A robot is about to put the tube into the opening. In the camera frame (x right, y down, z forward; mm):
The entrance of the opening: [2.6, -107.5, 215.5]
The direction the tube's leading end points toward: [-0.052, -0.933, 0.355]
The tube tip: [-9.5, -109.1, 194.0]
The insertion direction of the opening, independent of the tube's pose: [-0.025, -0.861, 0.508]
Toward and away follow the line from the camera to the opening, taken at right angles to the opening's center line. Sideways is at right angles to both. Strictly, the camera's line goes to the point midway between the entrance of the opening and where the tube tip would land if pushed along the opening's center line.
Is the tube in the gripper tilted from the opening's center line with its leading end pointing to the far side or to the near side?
Near side
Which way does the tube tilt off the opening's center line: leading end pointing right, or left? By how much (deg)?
1° left
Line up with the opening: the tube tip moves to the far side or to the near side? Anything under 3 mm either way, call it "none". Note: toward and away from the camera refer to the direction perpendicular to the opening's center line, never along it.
Far side
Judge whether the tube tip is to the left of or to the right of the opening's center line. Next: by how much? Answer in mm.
12.1 mm left
